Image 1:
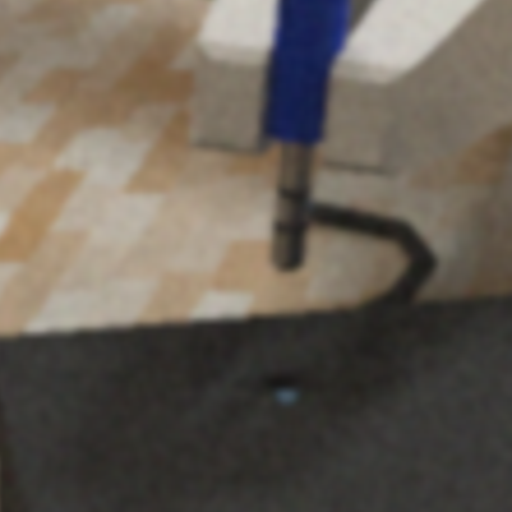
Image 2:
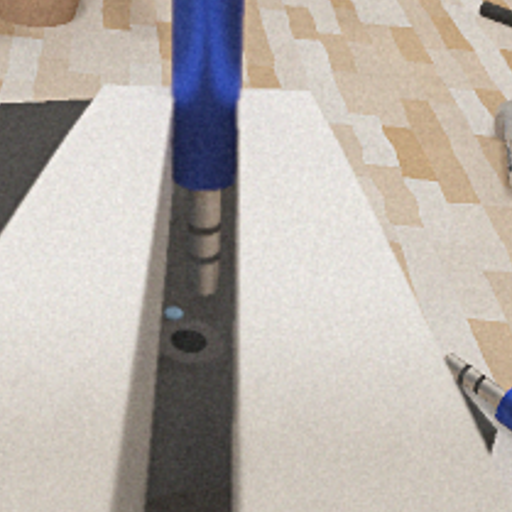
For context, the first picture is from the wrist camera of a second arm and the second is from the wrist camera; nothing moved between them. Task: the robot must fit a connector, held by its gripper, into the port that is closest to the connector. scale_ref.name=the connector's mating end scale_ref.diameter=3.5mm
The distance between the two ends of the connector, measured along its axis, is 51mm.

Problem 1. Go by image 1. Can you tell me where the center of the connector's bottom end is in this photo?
(286, 268)
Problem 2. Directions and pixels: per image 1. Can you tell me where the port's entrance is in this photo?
(278, 382)
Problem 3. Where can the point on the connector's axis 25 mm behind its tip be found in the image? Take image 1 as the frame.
(311, 23)
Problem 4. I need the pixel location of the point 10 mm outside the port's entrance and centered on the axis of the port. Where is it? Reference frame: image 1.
(276, 287)
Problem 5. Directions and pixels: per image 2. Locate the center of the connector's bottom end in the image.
(201, 289)
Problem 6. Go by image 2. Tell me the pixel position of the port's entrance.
(188, 341)
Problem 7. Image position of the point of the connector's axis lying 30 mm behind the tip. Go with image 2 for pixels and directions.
(207, 30)
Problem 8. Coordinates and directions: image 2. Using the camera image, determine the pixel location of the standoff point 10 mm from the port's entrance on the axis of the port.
(200, 266)
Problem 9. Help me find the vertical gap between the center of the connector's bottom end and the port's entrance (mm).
10 mm
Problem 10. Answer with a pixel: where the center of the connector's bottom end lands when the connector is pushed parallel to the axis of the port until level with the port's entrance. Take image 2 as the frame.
(189, 369)
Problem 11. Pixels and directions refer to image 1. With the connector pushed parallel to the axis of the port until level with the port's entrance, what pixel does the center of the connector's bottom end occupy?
(288, 365)
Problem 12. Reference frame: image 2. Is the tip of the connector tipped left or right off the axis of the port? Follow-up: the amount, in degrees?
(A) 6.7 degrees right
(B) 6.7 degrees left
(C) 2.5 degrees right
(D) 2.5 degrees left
A
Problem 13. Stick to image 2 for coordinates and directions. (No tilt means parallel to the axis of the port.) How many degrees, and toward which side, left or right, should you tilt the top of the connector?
6.7 degrees, right
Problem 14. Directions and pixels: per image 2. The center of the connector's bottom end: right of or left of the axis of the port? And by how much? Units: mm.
right, 1 mm
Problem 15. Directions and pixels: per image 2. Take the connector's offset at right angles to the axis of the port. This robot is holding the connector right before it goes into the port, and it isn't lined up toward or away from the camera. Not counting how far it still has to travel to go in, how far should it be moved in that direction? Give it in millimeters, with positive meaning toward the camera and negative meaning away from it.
-5 mm
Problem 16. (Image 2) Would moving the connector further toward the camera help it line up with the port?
No
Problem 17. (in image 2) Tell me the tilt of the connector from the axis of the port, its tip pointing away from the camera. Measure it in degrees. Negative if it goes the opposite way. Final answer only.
+0.8
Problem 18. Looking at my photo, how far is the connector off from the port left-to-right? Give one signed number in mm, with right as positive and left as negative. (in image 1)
+1 mm
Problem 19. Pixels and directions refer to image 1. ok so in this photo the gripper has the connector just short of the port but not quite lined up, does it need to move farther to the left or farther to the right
farther to the left
